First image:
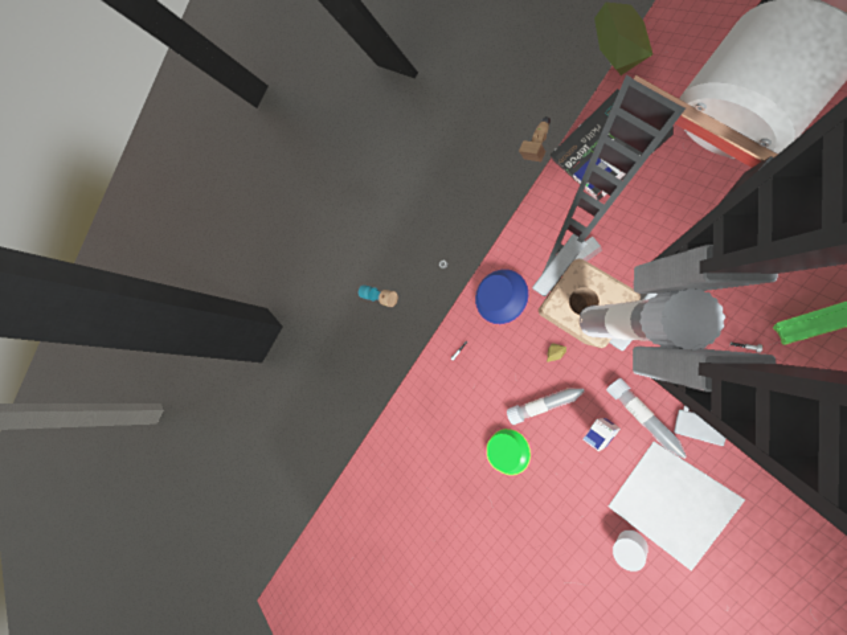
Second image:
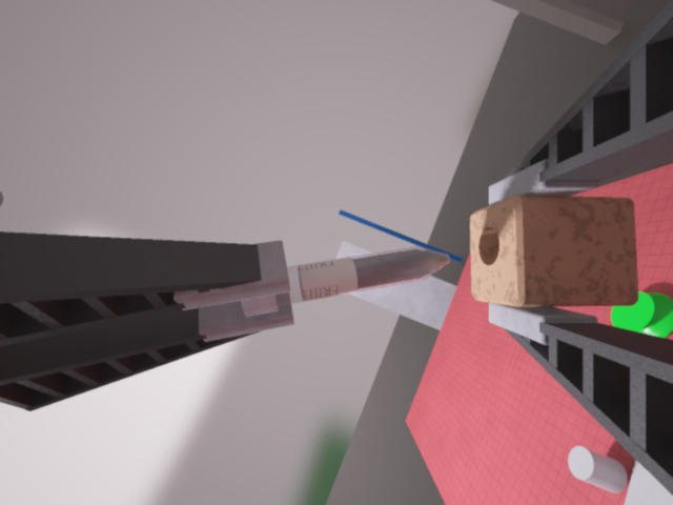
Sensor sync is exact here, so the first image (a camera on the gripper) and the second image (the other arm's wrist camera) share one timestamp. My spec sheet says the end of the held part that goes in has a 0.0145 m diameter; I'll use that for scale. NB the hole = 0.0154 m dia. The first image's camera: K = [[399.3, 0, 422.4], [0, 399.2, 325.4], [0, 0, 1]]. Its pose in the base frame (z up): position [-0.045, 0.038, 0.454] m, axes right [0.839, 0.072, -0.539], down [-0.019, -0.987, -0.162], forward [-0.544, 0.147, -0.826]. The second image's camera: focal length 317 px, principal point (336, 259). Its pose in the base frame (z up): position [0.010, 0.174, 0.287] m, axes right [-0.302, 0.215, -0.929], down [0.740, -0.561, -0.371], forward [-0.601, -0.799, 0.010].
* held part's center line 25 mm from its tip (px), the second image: (392, 267)
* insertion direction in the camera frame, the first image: [0.23, 0.00, 0.97]
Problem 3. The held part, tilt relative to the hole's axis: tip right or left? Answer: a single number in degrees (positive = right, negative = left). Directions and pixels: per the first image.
-11.1
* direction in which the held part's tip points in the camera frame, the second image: [0.97, -0.15, 0.18]
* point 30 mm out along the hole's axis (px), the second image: (414, 245)
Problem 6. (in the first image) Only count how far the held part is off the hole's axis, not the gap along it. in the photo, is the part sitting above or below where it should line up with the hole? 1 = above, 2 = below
2
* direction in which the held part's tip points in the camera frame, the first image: [0.04, 0.00, 1.00]
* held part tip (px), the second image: (447, 258)
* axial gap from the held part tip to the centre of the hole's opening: 12.6 mm
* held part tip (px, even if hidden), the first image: (584, 321)
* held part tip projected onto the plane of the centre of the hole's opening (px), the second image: (476, 258)
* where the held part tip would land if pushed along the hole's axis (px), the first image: (580, 321)
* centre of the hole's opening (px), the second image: (488, 246)
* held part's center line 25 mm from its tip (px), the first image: (605, 321)
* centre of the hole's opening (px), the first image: (583, 301)
